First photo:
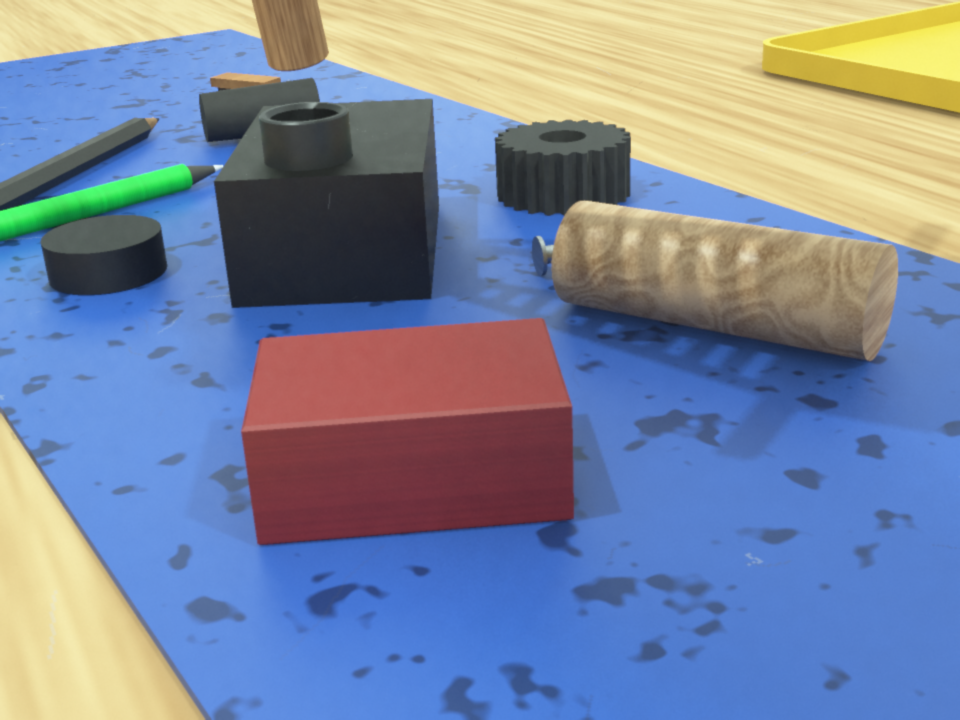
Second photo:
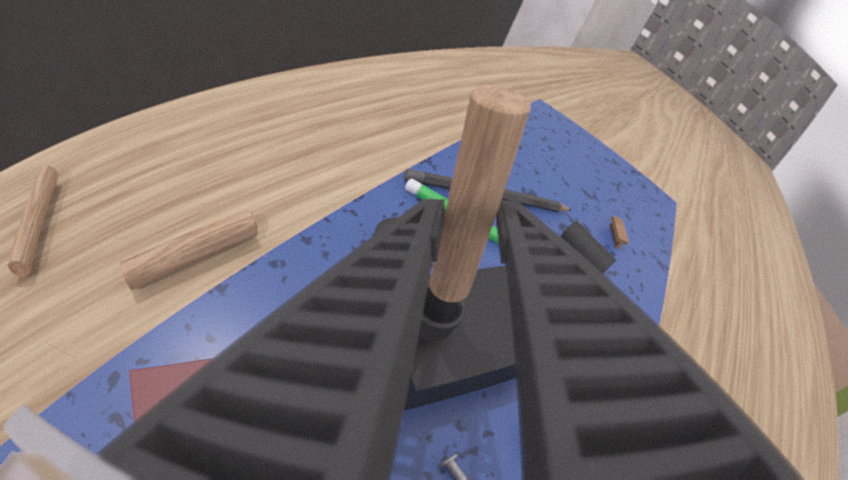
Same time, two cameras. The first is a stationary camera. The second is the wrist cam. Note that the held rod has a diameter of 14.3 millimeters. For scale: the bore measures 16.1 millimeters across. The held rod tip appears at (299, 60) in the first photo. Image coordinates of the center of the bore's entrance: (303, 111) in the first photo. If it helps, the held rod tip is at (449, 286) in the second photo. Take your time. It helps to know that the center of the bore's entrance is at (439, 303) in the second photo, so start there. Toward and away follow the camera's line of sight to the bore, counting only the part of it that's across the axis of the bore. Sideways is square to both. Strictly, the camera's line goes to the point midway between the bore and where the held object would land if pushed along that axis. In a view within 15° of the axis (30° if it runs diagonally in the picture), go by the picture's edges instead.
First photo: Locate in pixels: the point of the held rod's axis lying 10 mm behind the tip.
(288, 18)

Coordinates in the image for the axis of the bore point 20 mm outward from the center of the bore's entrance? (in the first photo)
(294, 25)

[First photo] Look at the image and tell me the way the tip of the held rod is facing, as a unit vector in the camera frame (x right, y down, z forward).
[0.15, 0.82, 0.55]

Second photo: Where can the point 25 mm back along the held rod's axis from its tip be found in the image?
(463, 236)

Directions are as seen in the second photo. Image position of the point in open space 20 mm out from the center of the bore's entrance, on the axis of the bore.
(459, 272)

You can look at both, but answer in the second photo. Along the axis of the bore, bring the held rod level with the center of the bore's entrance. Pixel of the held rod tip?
(438, 303)

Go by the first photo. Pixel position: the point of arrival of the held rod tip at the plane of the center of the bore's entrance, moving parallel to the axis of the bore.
(304, 112)

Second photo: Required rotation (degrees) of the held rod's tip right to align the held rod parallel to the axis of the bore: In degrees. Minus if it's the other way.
-10

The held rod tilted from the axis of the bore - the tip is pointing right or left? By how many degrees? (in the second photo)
10° right
